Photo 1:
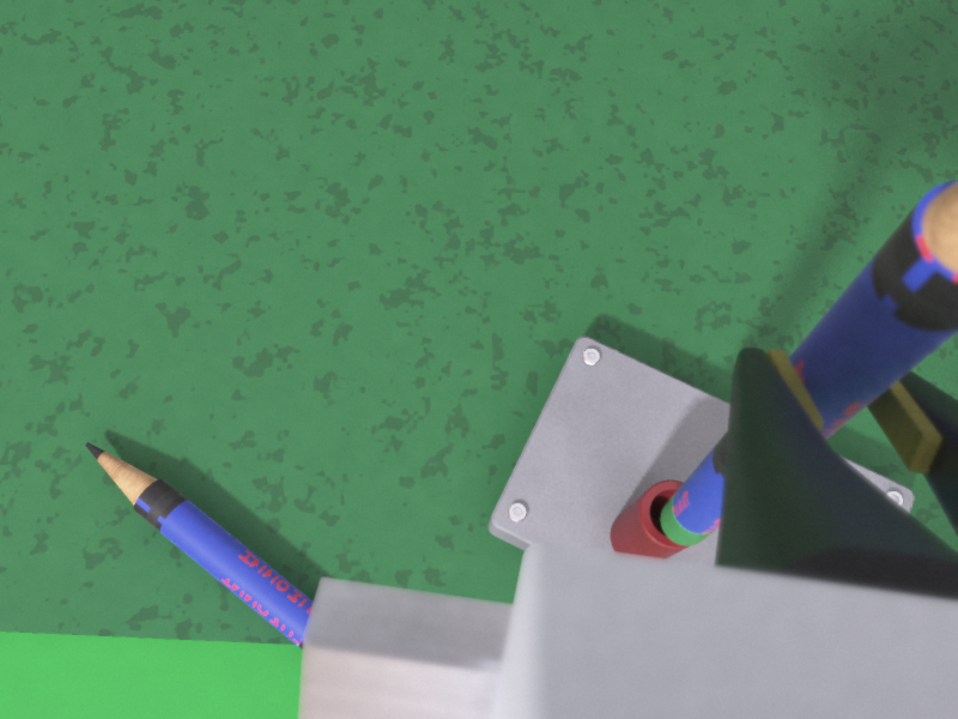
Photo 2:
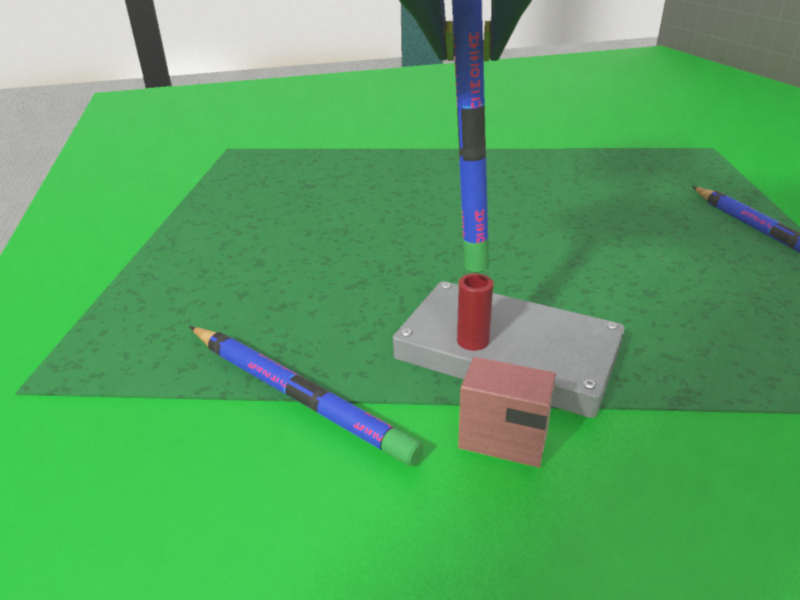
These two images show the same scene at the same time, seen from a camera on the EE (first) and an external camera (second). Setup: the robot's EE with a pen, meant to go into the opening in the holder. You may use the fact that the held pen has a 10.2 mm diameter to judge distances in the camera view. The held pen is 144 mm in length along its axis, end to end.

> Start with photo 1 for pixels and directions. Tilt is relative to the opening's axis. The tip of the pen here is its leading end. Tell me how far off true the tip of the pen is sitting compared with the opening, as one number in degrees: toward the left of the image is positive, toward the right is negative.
-4°

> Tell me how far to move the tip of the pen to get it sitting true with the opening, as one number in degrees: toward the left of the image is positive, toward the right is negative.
4°

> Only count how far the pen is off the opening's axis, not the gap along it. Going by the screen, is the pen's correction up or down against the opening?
The correction is up on the screen.

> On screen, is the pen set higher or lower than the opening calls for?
lower

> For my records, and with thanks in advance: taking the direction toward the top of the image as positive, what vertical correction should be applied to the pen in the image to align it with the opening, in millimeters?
+3.3 mm
